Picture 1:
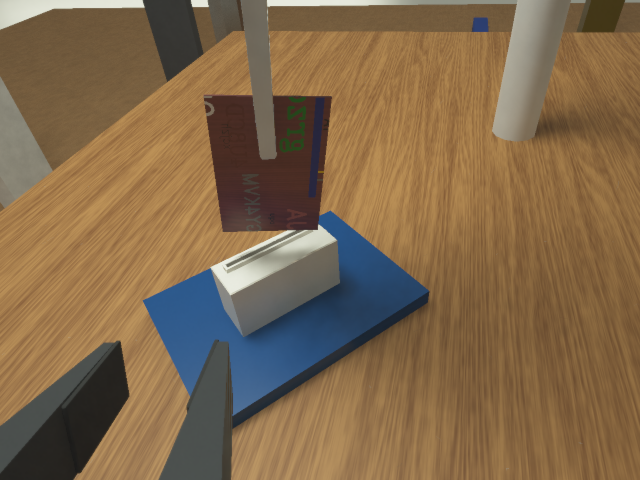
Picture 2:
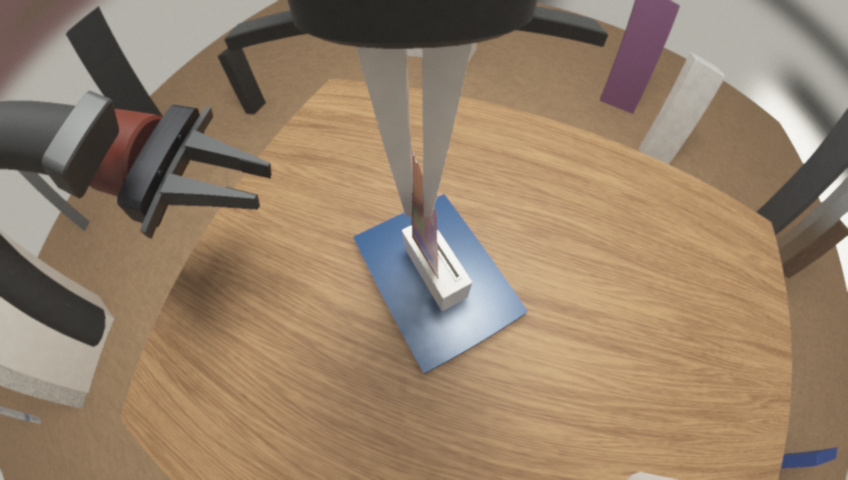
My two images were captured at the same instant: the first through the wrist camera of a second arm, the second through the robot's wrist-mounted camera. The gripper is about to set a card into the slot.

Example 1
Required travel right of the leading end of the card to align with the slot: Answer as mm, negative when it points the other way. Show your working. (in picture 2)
Bottom at (437,245), slot at (440,249)
Gap along the axis ≈ 13.2 mm
Pushed straight in, it lands at (437,253)
Its miss has a component of 3.1 px left
Scale that way ≈ 1.21 px/mm
Offset = 3.1 / 1.21 = 2.6 mm
=> 2.6
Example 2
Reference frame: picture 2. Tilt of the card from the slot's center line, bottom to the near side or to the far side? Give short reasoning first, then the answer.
Bottom at (437,245)
50 mm back along its center line: (425,218)
If it were straight, that would be at (437,209)
The difference has a component of 8.7 px to the near side
At about 1.29 px/mm, that's 8.7 / 1.29 = 6.7 mm
Its top leans asin(6.7 / 50) = 8° that way, so its bottom points to the far side
=> Far side
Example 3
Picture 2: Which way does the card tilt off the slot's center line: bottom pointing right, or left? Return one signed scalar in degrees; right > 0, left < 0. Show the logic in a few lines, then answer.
Bottom at (437,245)
50 mm back along its center line: (425,218)
If it were straight, that would be at (437,209)
The difference has a component of 11.8 px left
At about 1.56 px/mm, that's 11.8 / 1.56 = 7.6 mm
Its top leans asin(7.6 / 50) = 9° that way, so its bottom points right
=> 9
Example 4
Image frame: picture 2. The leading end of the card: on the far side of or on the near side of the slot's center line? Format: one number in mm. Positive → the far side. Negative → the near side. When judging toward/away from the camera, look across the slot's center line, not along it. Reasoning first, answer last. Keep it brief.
Picture 2: bottom at (437,245), slot at (440,249)
Picture 1: bottom at (270,230), slot at (269,245)
Let g be the gap along the axis, d the offset away from picture 2's camera, and s the offset to the right in picture 2
s ≈ -2.6 mm
In picture 2 it looks 3.3 mm out along the axis: 0.46 g + 0.89 d + 0.01 s = 3.3
In picture 1 it looks 8.0 mm out along the axis: 0.76 g + 0.1 d + 0.65 s = 8.0
Solving: g = 13.2 mm, d = -3.1 mm
=> -3.1
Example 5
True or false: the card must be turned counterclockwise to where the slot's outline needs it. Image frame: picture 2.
True
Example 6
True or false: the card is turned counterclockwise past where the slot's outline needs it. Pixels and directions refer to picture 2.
False
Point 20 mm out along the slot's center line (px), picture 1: (263,218)
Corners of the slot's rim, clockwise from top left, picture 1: (225,264), (306,225), (309,227), (227,267)
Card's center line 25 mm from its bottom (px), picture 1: (270,199)
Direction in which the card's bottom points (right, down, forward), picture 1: [-0.07, 0.65, 0.76]
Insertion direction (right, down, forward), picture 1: [0.07, 0.75, 0.66]
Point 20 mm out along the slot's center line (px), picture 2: (440,238)
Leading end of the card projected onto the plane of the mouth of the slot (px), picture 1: (274,247)
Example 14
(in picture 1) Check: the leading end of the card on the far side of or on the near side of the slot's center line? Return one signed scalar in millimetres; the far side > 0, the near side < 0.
-3.0
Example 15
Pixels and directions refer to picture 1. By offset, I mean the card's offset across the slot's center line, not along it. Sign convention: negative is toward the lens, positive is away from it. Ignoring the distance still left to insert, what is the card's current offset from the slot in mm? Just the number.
-3.0
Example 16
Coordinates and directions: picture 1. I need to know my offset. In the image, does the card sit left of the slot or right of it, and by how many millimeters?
Right of it, 2.7 mm
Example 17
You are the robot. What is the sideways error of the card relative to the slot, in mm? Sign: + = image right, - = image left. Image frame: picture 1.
+2.7 mm
